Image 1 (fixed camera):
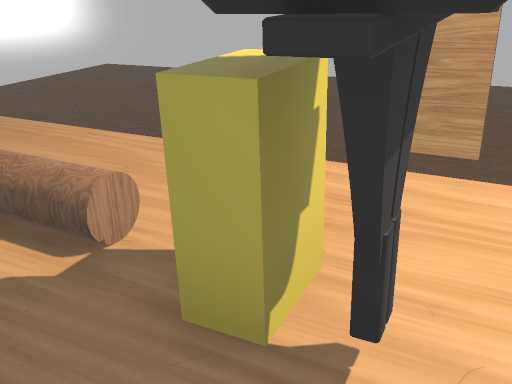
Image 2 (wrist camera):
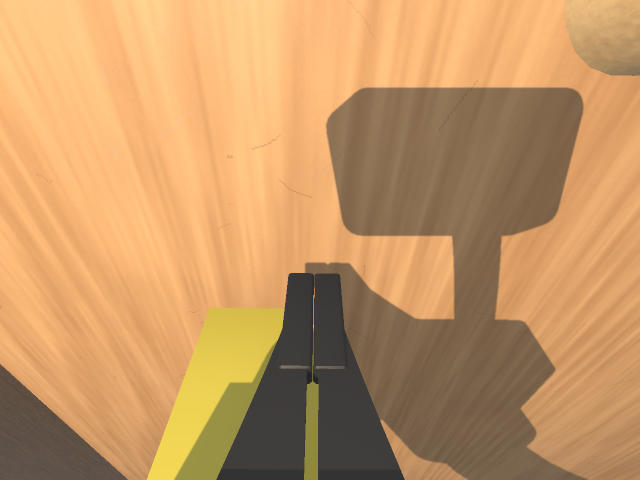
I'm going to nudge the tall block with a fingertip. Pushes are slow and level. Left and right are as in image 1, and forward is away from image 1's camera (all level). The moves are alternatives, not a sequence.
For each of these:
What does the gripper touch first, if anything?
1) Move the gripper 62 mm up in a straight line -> Nothing
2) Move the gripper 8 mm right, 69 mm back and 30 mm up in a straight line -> Nothing
